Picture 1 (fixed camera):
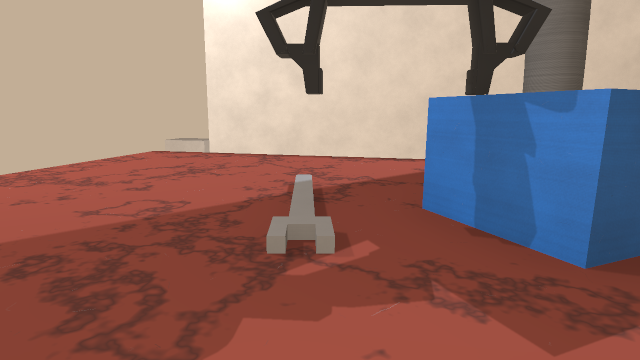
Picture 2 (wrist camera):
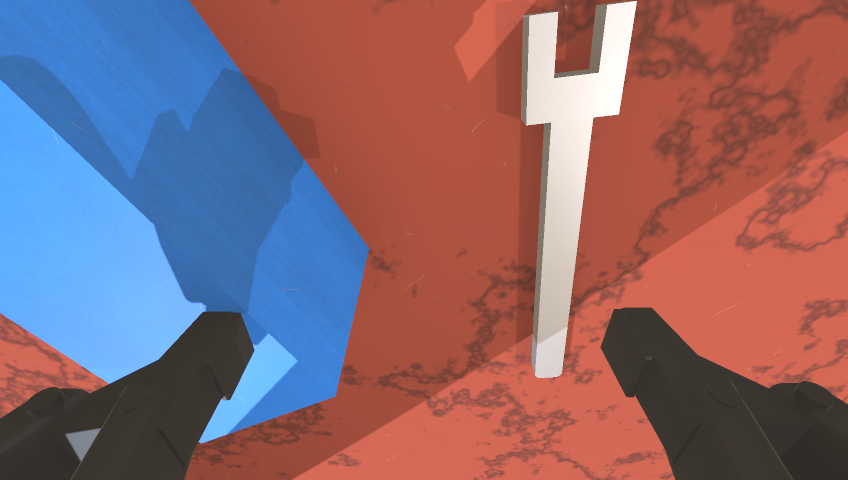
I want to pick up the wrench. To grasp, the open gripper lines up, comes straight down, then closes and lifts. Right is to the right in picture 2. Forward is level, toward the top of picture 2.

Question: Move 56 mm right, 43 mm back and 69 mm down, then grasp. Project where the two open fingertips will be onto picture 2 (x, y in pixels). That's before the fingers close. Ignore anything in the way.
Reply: (456, 285) and (640, 283)

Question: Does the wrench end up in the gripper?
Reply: Yes

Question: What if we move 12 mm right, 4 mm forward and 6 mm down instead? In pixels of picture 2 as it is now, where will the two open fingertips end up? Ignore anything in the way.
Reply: (305, 299) and (649, 296)

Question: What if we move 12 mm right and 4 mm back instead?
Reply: (302, 344) and (650, 341)

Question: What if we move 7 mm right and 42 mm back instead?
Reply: (307, 432) and (590, 430)
